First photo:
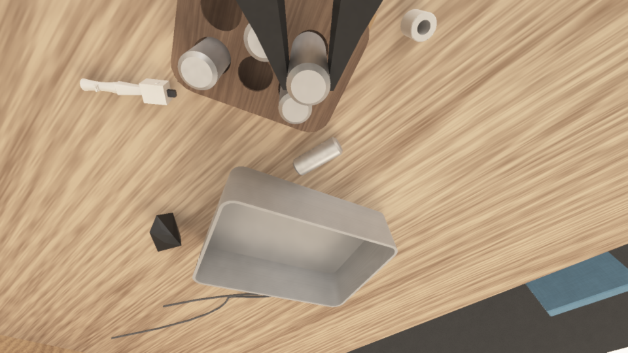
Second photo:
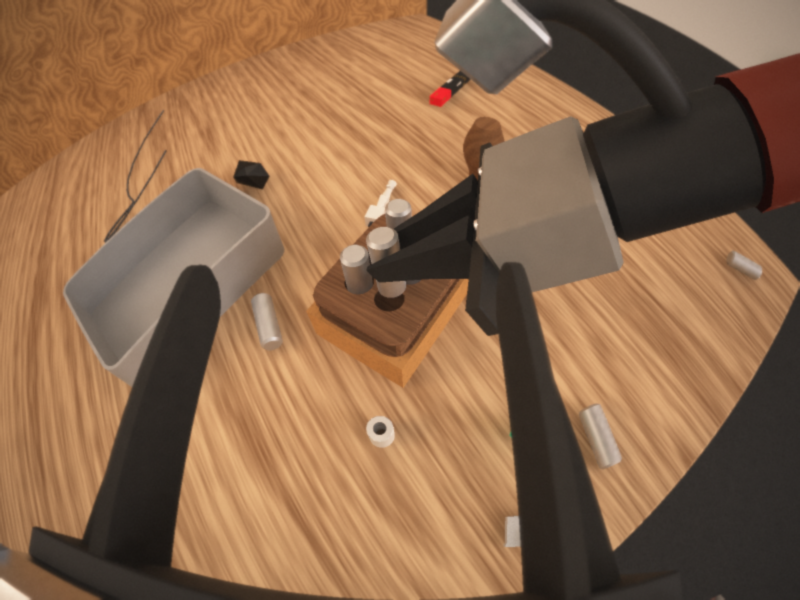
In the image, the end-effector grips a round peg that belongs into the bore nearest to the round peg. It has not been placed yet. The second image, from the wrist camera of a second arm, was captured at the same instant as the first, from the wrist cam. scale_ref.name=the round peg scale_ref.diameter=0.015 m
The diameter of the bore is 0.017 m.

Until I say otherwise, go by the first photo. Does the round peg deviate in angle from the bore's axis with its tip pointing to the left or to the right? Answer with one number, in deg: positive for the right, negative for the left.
3
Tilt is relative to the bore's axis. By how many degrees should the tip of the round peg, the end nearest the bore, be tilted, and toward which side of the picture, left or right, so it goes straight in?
3° to the left
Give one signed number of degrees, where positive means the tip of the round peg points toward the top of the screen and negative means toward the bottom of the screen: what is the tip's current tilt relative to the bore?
6
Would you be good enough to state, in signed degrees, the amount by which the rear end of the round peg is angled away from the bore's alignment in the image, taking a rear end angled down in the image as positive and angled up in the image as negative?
+6°
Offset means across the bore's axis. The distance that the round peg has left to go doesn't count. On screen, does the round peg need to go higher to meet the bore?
No
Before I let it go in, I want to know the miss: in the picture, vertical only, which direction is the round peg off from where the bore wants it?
Up
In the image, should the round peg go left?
No
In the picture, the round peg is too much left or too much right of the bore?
Too much left
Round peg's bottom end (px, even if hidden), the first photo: [308, 49]
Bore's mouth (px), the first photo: [310, 50]
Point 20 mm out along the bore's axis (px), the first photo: [313, 60]
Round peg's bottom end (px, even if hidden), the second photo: [392, 288]
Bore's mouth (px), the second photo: [389, 298]
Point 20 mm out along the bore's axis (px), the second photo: [387, 277]
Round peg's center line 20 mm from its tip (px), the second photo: [387, 263]
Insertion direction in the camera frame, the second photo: [0.02, 0.54, 0.84]
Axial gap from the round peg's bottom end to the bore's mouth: 8 mm
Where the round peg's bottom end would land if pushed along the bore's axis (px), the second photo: [393, 296]
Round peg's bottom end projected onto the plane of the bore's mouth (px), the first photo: [307, 45]
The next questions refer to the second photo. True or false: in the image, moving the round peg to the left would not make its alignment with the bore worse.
True
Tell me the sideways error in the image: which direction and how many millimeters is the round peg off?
Right, 2 mm
